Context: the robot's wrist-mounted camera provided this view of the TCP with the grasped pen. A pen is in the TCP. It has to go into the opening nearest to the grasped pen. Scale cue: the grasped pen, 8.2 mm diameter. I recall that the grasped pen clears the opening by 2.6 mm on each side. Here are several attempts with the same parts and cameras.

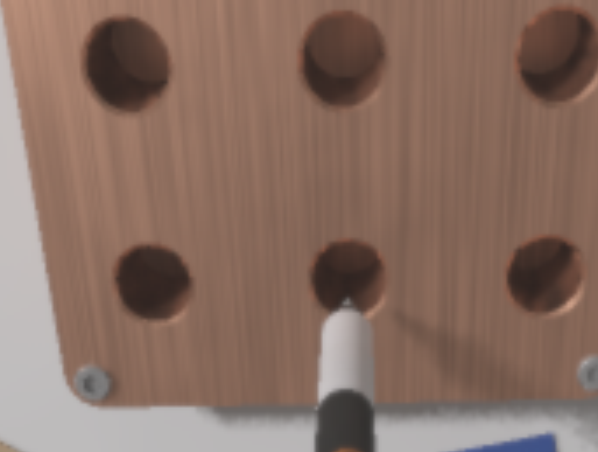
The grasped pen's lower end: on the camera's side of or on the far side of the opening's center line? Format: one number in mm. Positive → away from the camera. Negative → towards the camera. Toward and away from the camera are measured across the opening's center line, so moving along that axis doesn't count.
0.0
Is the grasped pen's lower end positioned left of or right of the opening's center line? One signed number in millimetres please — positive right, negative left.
0.0
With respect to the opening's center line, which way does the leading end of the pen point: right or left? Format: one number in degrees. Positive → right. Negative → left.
0.0
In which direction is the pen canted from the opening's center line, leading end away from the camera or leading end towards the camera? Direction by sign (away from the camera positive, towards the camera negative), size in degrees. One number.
0.0
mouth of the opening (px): (348,281)

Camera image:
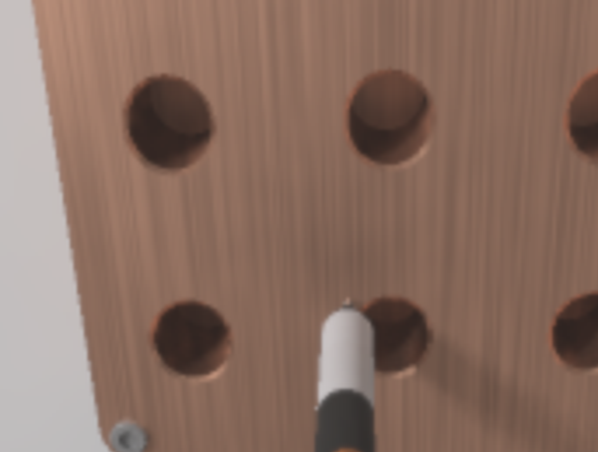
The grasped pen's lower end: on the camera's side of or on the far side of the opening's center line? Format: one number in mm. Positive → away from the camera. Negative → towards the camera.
-7.0
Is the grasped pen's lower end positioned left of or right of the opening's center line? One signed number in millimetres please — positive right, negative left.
-7.3
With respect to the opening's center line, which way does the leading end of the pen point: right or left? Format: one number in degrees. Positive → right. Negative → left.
0.0
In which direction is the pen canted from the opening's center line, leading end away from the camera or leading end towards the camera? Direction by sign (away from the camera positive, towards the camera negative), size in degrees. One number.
0.0
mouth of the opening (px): (390,338)

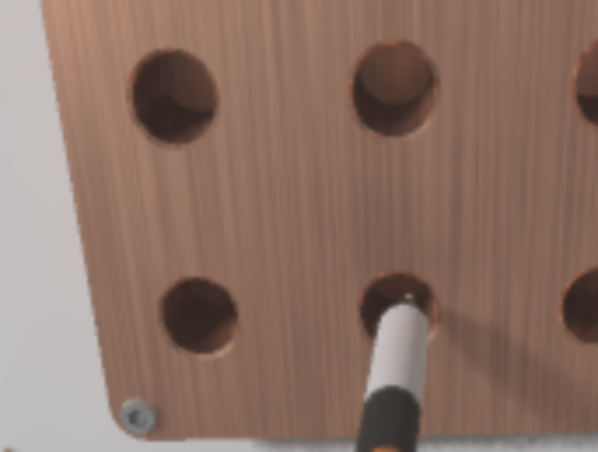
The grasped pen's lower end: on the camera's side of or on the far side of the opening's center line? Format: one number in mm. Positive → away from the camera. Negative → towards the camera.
-3.8
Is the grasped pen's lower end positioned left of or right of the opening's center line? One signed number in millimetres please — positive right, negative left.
1.8
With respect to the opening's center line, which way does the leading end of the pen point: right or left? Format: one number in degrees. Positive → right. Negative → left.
2.6
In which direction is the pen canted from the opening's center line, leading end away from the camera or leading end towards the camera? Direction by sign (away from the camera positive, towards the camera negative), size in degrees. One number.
-0.3
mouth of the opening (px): (398,313)
